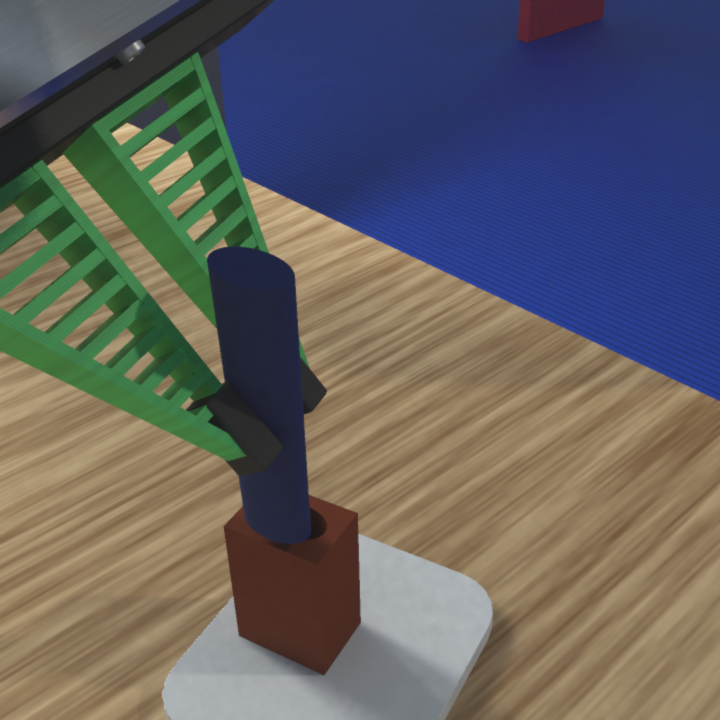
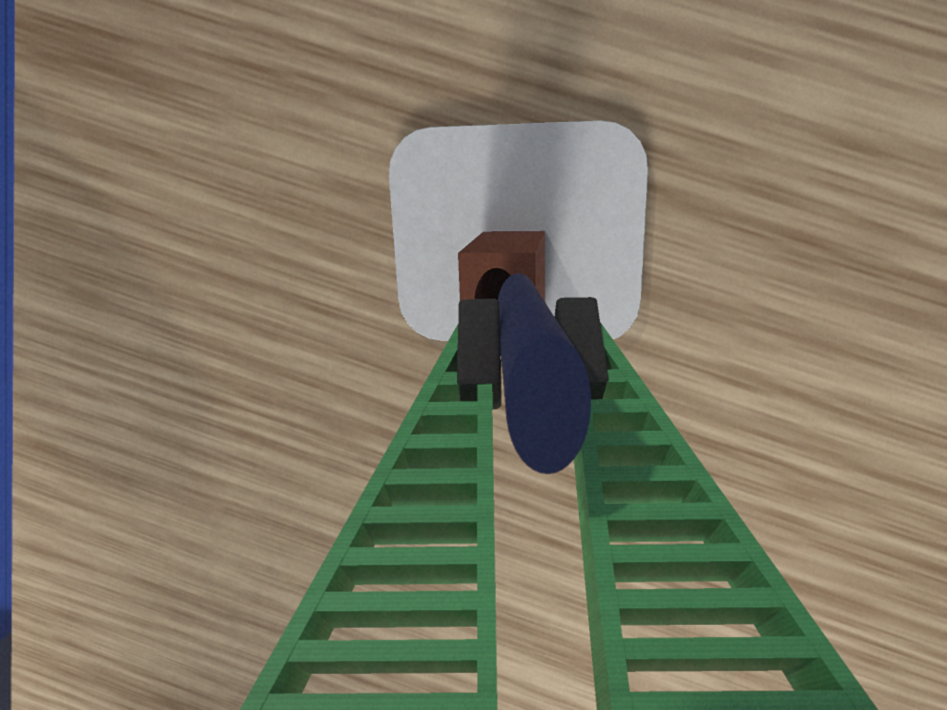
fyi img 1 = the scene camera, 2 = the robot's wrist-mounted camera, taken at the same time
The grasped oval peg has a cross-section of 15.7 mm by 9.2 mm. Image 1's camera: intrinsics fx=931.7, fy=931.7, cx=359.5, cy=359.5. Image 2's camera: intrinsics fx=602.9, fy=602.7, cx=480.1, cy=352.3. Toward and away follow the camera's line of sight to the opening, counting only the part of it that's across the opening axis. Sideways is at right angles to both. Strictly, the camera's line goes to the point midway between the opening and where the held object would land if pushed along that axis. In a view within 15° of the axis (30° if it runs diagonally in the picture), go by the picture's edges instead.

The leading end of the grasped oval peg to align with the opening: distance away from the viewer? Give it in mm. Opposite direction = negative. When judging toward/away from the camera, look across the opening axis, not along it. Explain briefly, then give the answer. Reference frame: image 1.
Image 1: leading end at [277, 521], opening at [291, 519]
Image 2: leading end at [518, 309], opening at [497, 305]
Let g be the gap along the axis, d the offset away from image 1's camera, and s the offset to the right in image 1
s ≈ -3.0 mm
In image 1 it looks -0.2 mm out along the axis: 0.72 g + 0.69 d + 0.01 s = -0.2
In image 2 it looks -1.4 mm out along the axis: 0.28 g + 0.87 d - 0.4 s = -1.4
Solving: g = 3.8 mm, d = -4.2 mm
Answer: 4.2

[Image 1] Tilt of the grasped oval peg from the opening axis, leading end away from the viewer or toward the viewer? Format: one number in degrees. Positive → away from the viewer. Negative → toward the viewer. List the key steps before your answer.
Leading end at [277, 521]
50 mm back along its center line: [259, 352]
If it were straight, that would be at [258, 321]
The difference has a component of 27.3 px toward the viewer
At about 3.03 px/mm, that's 27.3 / 3.03 = 9.0 mm
Its back end leans asin(9.0 / 50) = 10° that way, so its leading end points away from the viewer
Answer: 10
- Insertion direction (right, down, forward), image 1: [0.02, 0.83, 0.56]
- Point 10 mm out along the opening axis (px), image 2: [490, 317]
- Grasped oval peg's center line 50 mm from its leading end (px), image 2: [535, 364]
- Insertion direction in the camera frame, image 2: [0.16, -0.32, 0.93]
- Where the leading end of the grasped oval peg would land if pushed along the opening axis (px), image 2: [520, 305]
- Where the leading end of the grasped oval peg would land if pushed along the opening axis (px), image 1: [278, 534]

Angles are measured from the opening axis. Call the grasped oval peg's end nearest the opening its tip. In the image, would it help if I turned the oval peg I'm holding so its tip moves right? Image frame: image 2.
Yes

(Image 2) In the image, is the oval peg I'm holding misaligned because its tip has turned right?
No
